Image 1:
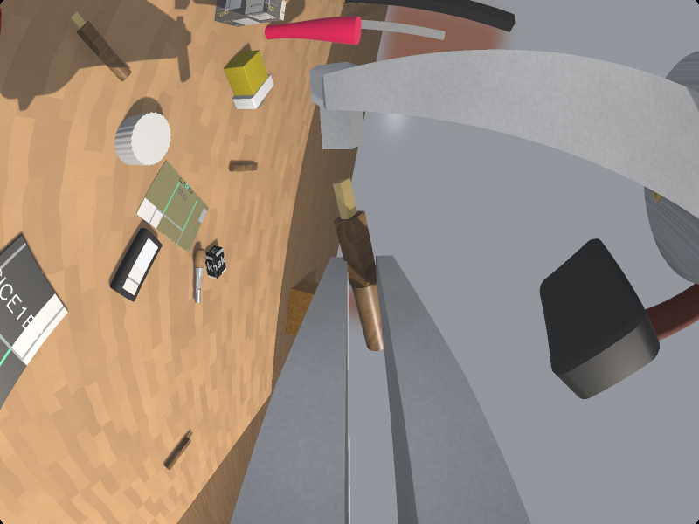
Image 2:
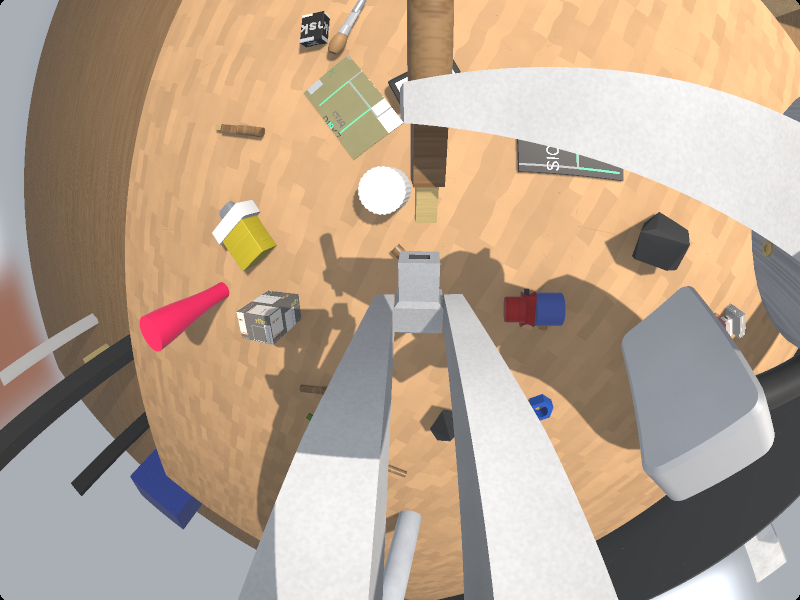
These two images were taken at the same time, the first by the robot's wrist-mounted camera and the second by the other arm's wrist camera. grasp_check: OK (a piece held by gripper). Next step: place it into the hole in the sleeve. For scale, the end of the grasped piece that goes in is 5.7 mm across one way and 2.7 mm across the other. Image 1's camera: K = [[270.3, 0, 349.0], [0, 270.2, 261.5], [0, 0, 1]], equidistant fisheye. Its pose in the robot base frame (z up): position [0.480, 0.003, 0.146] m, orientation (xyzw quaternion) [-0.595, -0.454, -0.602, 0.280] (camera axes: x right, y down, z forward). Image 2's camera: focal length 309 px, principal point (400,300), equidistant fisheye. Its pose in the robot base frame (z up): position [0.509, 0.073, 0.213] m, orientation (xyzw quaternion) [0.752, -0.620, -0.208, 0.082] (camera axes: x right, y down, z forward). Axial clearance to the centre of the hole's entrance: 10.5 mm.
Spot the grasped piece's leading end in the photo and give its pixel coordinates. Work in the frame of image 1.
(341,180)

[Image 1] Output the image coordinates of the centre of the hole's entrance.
(344,145)

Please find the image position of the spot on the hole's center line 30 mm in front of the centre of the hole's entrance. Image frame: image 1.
(348,235)

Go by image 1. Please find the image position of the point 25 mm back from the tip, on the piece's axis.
(358,253)

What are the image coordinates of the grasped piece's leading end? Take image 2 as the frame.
(425,220)

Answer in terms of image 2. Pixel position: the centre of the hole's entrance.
(419,256)

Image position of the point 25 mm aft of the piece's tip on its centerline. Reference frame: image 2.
(428,130)

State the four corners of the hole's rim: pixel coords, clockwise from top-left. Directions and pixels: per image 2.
(409,254), (430,255), (430,259), (408,258)

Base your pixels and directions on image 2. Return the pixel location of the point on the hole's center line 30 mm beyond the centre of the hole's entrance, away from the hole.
(419,149)

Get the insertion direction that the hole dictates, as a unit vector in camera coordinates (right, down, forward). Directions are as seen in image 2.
[0.02, 0.85, 0.52]

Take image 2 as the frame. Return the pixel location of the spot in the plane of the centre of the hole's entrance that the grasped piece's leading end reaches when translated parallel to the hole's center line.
(425,256)

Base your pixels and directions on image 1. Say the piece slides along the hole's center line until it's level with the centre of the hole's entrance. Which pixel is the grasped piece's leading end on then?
(339,146)

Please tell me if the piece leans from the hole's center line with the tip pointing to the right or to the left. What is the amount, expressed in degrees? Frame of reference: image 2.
1° left

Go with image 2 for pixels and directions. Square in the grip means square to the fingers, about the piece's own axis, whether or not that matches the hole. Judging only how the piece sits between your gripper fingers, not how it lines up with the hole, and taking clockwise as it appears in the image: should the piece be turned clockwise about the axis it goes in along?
Yes

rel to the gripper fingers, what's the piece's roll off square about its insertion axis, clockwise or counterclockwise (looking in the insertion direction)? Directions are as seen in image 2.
counterclockwise

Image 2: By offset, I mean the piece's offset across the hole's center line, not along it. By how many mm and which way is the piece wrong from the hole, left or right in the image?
1.6 mm right

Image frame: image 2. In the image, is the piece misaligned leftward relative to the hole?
No

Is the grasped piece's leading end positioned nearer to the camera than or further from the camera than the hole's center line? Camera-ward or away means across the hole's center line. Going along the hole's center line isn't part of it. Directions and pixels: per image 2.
further

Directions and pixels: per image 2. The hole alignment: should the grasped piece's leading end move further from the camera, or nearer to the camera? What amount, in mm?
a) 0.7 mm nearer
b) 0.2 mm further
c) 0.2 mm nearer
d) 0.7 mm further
a

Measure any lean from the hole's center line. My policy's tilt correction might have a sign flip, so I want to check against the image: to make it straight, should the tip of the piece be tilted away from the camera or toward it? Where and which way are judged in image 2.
The tip should be tilted toward the camera.

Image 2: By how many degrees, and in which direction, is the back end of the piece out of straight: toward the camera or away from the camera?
11°, toward the camera

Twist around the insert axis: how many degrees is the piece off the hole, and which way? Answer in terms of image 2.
9°, counterclockwise

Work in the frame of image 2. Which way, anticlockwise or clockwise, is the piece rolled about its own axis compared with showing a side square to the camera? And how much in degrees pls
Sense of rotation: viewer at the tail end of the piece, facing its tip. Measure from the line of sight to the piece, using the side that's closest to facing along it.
10° anticlockwise

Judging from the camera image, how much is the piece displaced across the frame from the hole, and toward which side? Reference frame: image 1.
1.3 mm toward the left
